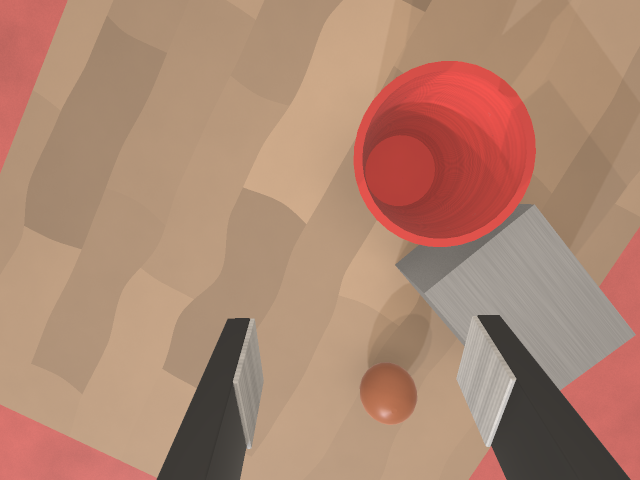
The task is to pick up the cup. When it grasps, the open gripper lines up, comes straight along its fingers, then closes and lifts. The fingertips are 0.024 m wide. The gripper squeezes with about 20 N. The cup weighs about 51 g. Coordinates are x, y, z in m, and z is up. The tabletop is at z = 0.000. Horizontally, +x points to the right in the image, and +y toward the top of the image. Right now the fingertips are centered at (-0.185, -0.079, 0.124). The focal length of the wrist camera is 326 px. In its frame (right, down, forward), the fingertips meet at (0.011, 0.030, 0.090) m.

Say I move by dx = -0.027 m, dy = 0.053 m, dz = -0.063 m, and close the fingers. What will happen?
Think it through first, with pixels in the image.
Open fingertips: (222, 171) and (347, 168)
Their height above the table: 0.062 m
Way in: a finger hits the cup at (369, 209).
Answer: A finger hits the cup on the way in.
